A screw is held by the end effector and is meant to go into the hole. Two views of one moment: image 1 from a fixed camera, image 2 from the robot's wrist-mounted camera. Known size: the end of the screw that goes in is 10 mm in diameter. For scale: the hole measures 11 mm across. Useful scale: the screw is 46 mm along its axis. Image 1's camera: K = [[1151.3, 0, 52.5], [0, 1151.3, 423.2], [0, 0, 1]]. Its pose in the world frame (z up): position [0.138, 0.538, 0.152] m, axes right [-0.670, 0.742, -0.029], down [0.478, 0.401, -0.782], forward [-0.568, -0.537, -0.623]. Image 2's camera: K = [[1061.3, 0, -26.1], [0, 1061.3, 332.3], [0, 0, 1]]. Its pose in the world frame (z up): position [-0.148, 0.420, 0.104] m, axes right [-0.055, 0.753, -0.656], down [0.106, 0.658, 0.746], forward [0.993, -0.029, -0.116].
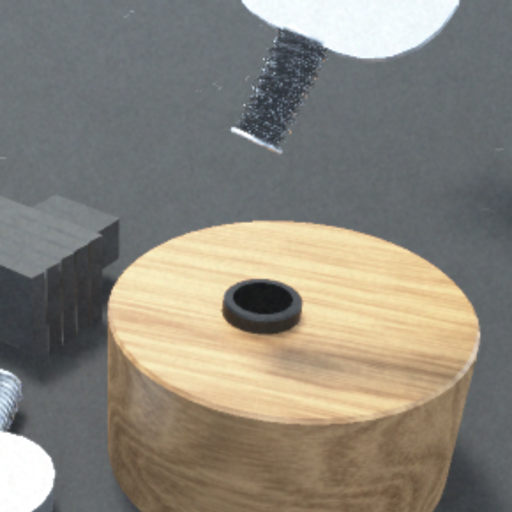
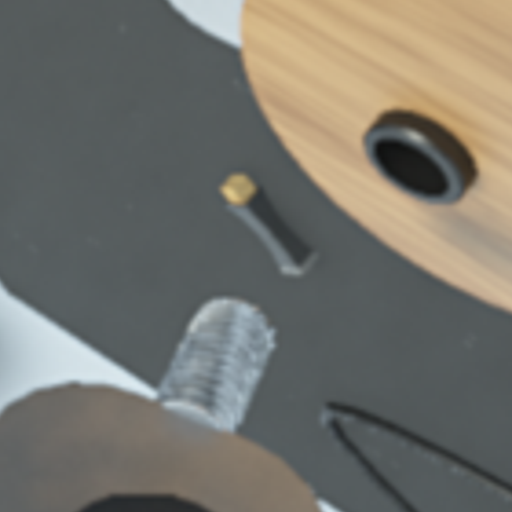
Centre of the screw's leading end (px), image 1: (255, 143)
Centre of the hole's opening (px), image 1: (262, 298)
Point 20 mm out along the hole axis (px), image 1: (272, 200)
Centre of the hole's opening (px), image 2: (410, 167)
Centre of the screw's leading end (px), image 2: (235, 328)
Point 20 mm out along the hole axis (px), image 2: (312, 285)
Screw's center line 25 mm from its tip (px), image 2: (167, 473)
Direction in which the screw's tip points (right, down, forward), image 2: [0.45, -0.64, 0.62]
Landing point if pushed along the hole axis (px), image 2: (383, 152)
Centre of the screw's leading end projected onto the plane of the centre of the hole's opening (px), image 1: (242, 294)
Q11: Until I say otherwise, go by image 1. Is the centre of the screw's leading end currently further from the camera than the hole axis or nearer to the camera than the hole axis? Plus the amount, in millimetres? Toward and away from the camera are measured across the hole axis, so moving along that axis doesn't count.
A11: Further, 0.7 mm
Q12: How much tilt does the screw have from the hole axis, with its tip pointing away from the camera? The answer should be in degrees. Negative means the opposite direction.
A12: -25
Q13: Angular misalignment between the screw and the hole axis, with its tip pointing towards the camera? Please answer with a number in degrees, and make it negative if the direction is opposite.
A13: 25
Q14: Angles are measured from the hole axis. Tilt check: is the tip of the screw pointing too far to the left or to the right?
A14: left
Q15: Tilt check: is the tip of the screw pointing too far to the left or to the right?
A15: left
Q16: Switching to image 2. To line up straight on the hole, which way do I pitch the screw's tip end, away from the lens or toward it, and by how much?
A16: Toward the lens, 30°
